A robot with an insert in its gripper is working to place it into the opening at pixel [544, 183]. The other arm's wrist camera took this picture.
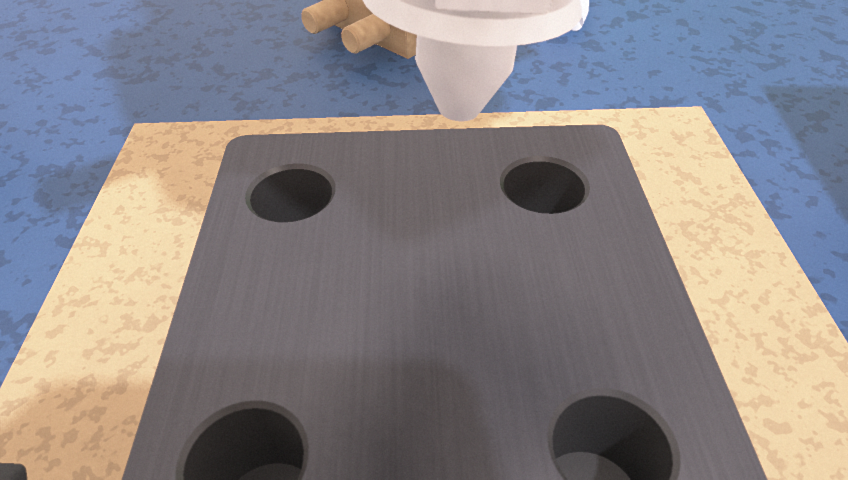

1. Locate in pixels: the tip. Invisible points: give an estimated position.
(458,110)
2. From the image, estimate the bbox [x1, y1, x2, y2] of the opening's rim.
[503, 158, 585, 210]
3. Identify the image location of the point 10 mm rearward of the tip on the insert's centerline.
(466,46)
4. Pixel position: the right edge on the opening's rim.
(585,187)
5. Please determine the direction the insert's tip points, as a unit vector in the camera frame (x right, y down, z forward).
[-0.06, 0.74, 0.67]
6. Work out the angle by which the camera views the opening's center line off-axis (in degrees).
51
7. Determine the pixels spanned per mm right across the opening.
5.7
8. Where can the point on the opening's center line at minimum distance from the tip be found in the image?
(560,84)
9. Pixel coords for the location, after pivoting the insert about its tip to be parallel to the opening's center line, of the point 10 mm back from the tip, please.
(460,48)
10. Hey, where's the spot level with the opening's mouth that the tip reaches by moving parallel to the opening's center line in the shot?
(455,211)
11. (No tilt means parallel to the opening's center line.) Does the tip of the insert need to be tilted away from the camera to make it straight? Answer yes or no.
yes
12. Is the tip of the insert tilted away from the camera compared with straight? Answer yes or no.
no
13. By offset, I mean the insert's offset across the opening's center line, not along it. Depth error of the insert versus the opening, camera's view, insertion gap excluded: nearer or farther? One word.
nearer
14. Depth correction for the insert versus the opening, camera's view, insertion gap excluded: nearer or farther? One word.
farther
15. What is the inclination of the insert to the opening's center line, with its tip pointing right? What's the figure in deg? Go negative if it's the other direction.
-4
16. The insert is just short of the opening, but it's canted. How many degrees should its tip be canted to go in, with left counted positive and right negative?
-4°
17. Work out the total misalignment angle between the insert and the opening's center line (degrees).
5
